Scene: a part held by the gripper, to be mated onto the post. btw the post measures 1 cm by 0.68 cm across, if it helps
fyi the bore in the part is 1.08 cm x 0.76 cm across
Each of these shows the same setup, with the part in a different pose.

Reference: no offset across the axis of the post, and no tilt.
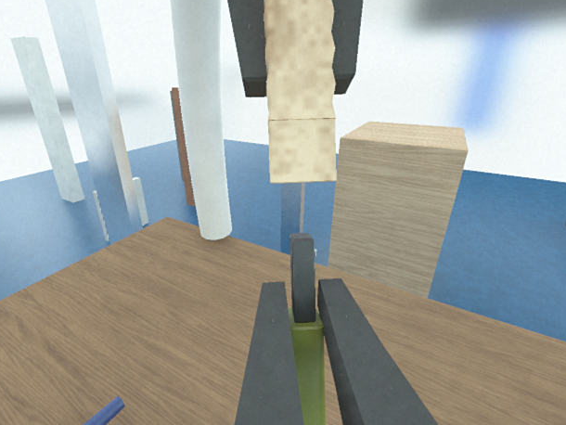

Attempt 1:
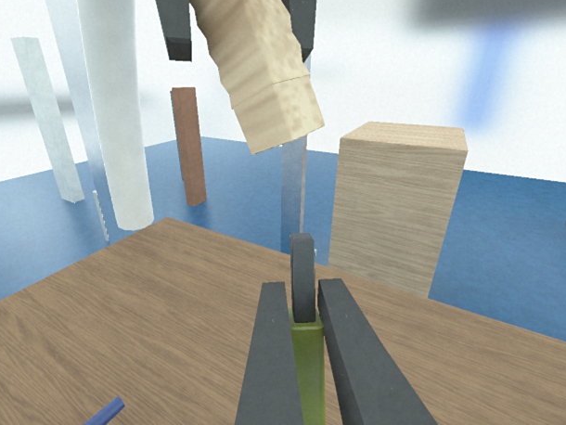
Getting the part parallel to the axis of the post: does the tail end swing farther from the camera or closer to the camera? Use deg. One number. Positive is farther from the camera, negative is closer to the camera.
10

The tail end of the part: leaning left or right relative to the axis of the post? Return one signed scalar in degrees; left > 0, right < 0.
19

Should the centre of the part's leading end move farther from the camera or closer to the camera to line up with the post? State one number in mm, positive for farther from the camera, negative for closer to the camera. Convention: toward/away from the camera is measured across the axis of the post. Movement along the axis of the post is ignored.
-11.0

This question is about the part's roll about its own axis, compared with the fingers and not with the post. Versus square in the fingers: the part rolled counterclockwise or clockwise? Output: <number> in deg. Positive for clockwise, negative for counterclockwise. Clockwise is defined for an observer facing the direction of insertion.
-28

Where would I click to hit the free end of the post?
(301, 235)

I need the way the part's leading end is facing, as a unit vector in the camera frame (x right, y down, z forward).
[0.37, 0.90, 0.22]

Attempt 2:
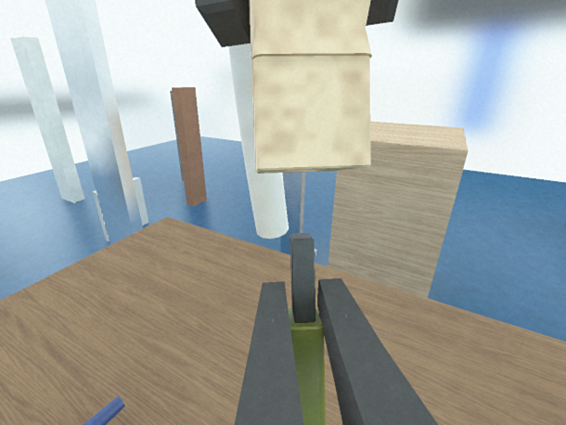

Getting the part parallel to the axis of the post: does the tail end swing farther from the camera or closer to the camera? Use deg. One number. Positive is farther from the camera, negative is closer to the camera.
0

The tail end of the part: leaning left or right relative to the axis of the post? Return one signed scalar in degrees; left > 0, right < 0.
0

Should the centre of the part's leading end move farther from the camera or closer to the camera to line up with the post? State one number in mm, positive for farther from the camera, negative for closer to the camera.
34.4

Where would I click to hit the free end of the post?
(301, 235)

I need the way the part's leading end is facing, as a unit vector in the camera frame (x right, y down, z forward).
[0.03, 1.00, 0.08]

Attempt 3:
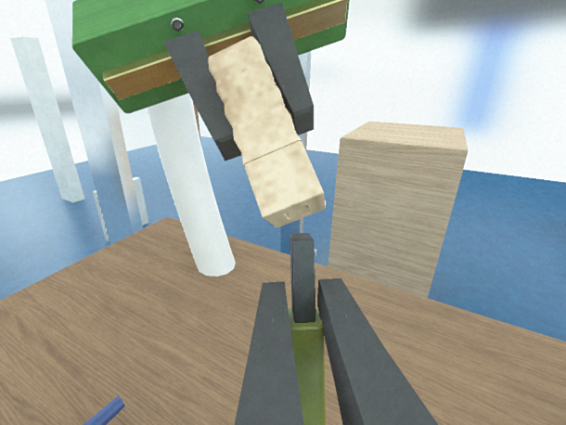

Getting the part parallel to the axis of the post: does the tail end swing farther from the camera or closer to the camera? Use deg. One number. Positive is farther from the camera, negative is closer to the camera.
-20

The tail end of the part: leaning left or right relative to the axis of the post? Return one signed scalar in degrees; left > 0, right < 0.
20

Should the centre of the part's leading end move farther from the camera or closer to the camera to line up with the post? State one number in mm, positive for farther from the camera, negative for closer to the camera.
1.3

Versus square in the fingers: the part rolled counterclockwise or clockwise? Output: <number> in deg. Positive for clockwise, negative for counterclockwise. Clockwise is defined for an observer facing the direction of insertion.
9

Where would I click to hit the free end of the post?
(301, 235)

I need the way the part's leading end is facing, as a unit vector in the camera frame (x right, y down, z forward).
[0.34, 0.90, -0.28]
